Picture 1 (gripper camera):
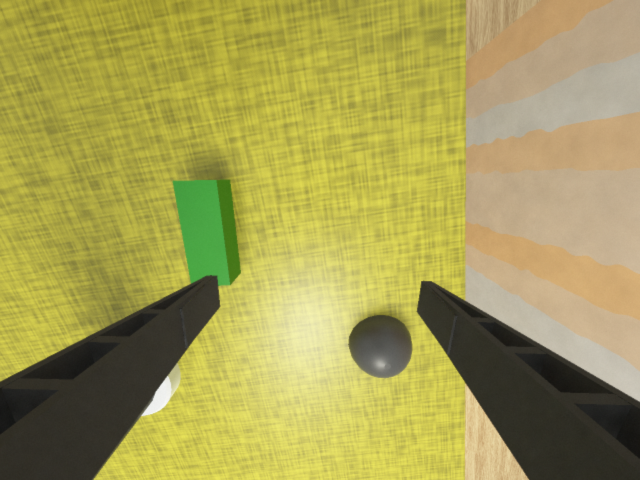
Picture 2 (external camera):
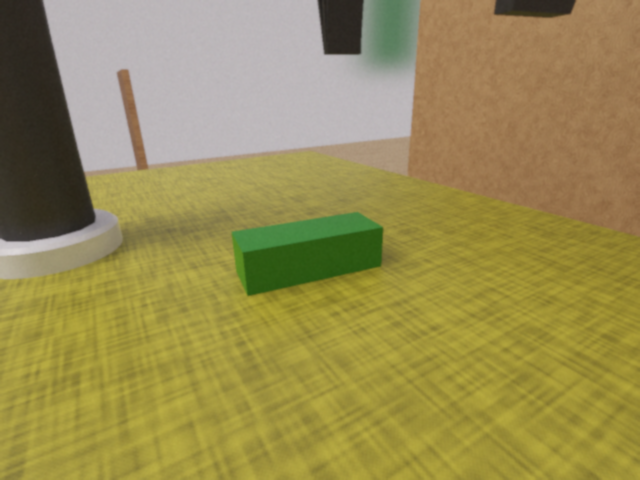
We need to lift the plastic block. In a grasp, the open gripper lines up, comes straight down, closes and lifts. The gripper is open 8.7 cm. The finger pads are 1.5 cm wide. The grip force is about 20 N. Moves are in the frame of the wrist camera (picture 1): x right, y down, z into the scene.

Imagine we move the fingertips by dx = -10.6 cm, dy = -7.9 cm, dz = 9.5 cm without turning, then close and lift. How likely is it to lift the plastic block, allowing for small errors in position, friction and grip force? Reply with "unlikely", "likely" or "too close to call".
too close to call
